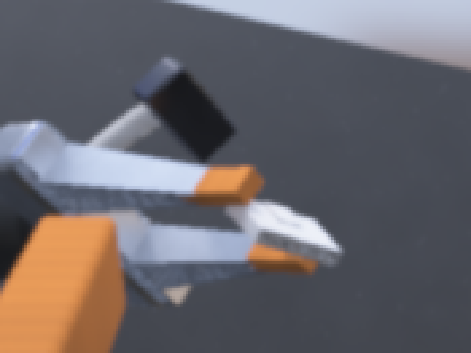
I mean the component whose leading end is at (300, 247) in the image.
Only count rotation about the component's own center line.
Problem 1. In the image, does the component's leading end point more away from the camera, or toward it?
toward

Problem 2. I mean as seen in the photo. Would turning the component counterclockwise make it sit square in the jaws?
no
